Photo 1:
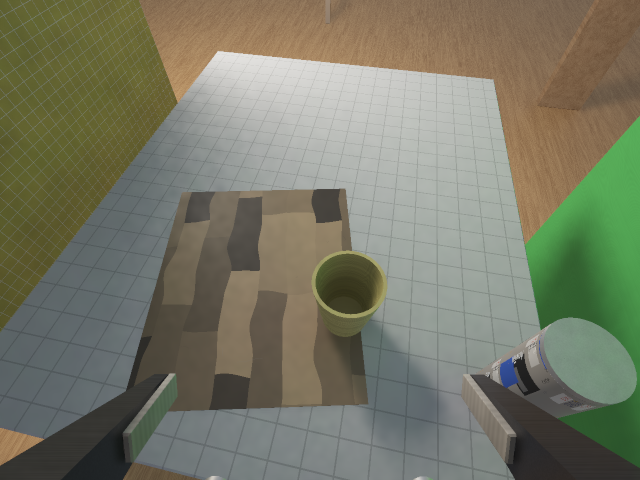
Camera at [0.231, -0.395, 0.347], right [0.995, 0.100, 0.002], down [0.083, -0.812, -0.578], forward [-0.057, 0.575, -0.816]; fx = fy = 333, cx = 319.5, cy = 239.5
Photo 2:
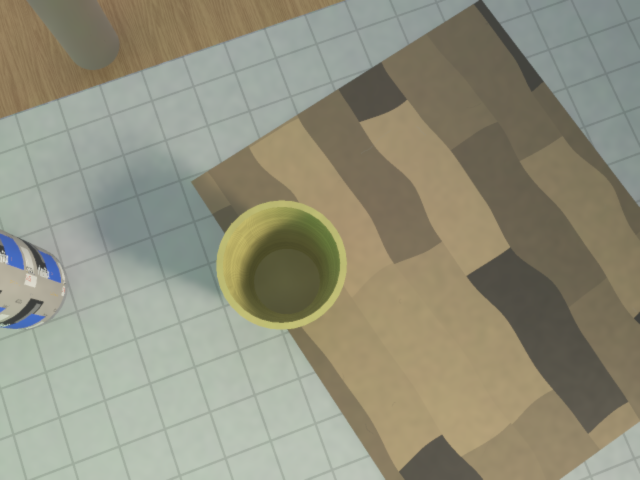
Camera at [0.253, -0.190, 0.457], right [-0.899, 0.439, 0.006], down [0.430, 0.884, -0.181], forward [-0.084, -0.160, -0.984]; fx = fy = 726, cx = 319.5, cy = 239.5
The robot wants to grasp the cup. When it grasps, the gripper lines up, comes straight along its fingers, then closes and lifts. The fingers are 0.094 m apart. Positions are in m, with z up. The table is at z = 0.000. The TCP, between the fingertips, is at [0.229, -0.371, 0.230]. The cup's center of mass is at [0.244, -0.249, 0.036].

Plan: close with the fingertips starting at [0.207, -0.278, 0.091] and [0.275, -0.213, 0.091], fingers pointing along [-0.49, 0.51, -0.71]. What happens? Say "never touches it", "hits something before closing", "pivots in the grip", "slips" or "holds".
never touches it
